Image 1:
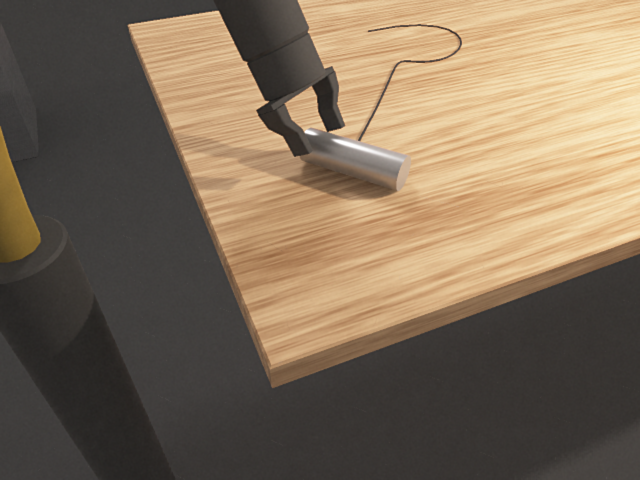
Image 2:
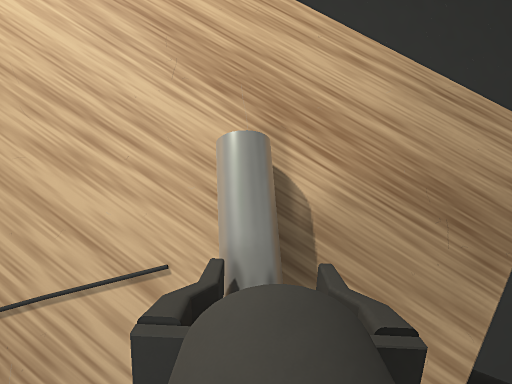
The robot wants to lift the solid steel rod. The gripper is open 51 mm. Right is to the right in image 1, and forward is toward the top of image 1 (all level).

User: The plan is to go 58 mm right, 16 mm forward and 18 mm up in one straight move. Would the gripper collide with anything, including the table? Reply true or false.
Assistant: false
